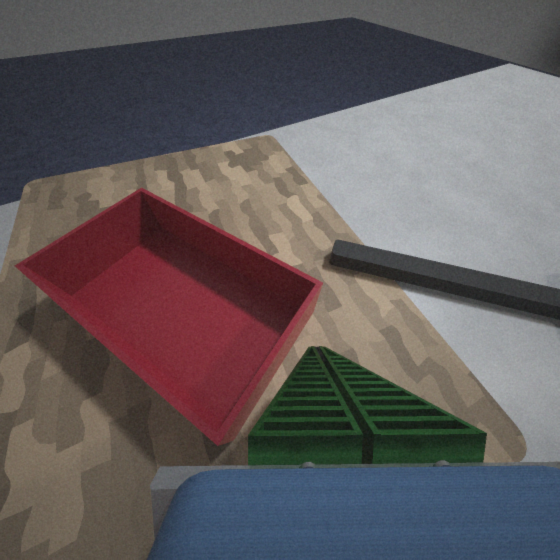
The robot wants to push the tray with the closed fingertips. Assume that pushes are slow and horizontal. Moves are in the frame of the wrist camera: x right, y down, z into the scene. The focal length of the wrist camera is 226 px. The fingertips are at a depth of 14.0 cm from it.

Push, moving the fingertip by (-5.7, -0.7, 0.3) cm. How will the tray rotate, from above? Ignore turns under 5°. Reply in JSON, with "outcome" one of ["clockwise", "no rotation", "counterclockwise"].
{"outcome": "clockwise"}

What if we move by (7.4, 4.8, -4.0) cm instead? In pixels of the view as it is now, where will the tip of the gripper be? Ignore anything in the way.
(497, 499)

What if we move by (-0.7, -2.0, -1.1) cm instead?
(307, 330)

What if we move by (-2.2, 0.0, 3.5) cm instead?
(280, 342)
